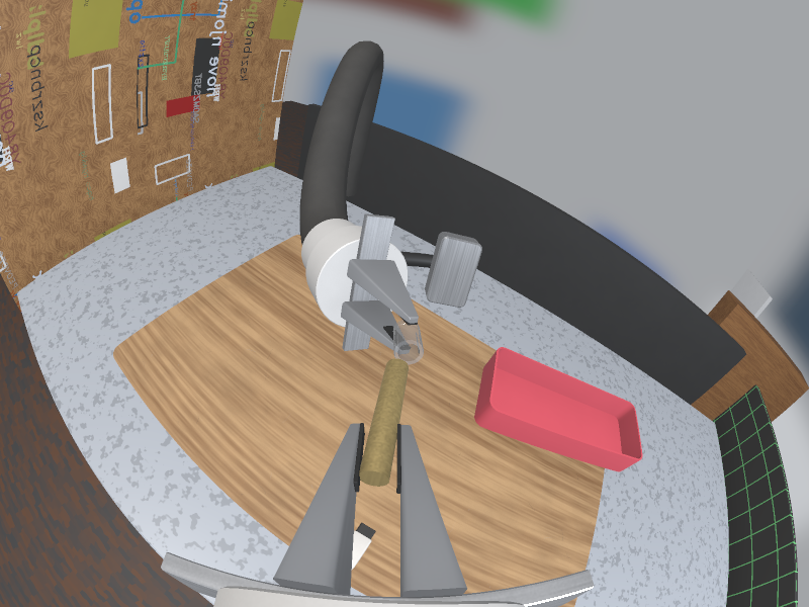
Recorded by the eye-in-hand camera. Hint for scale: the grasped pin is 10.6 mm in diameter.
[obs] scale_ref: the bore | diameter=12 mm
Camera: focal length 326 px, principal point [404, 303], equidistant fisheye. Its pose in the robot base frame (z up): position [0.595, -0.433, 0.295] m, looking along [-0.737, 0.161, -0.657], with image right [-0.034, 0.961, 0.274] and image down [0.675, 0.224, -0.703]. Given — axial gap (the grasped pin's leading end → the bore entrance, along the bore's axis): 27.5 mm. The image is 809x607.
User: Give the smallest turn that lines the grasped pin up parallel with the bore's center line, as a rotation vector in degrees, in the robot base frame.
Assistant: [-2, -6, 8]
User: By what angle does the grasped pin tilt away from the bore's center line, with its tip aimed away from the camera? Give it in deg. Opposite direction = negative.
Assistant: -3
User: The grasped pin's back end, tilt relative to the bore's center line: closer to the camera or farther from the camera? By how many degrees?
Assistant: Farther, 3°
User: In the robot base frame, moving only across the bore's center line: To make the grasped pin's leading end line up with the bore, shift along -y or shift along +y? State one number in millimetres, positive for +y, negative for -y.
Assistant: 10
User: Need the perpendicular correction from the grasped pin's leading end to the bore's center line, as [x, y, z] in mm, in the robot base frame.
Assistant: [2.5, 9.7, -8.0]
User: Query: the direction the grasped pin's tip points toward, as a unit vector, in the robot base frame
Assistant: [-0.97, 0.14, -0.19]
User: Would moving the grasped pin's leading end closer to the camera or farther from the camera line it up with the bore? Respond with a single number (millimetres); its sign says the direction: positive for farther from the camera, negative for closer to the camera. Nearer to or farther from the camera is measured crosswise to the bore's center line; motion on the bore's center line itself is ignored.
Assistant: 11
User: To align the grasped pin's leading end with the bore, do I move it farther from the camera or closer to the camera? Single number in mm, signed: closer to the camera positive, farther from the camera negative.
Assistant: -11
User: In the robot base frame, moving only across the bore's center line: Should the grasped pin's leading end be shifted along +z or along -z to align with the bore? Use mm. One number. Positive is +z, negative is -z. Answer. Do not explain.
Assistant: -8
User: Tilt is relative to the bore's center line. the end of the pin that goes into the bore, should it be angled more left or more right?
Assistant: left
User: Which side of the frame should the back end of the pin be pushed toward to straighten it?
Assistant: Right
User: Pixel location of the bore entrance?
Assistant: [408, 352]
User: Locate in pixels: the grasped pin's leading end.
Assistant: [397, 367]
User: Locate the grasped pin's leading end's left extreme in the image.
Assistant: [386, 367]
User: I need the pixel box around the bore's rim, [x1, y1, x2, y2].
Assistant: [398, 343, 419, 361]
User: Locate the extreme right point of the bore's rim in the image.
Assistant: [419, 351]
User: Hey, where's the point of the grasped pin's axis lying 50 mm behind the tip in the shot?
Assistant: [378, 457]
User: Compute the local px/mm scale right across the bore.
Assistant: 1.8
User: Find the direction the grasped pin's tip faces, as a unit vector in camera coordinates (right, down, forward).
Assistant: [0.12, -0.49, 0.86]
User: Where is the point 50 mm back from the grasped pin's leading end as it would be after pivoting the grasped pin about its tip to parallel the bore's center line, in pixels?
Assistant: [402, 453]
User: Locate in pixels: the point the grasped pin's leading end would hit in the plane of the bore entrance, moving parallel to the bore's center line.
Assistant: [395, 336]
